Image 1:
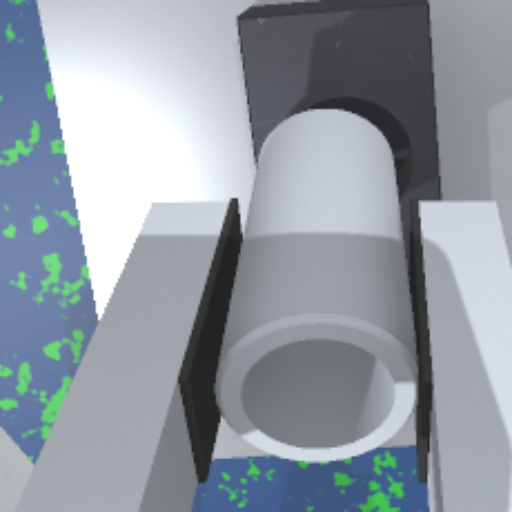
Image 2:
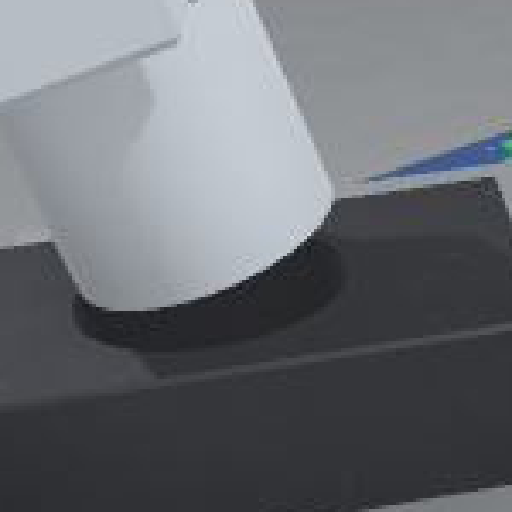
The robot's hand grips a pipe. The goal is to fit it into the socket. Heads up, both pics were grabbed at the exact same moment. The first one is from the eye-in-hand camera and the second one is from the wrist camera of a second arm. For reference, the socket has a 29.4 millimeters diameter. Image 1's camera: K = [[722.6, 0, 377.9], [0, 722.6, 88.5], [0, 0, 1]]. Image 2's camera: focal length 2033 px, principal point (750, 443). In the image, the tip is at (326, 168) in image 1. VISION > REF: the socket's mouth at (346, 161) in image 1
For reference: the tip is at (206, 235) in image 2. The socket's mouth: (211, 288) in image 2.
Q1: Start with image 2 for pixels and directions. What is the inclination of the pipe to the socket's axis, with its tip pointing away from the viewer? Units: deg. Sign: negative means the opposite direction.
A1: 1

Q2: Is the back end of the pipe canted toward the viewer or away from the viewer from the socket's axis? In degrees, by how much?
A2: 1° toward
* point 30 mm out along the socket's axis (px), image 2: (154, 18)
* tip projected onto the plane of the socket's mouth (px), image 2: (214, 271)

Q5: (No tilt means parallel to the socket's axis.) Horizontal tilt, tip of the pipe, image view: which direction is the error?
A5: Right

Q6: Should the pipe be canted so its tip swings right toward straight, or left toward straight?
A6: Left
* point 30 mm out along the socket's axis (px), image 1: (339, 218)
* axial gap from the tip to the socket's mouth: 0.44 cm
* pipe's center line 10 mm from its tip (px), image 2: (168, 155)
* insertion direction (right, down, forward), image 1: [0.00, -0.24, 0.97]
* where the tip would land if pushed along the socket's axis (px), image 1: (327, 161)

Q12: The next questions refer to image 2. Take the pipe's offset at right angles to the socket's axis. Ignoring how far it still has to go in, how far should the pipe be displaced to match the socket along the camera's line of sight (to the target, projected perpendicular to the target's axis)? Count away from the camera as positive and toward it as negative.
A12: -4.1 mm
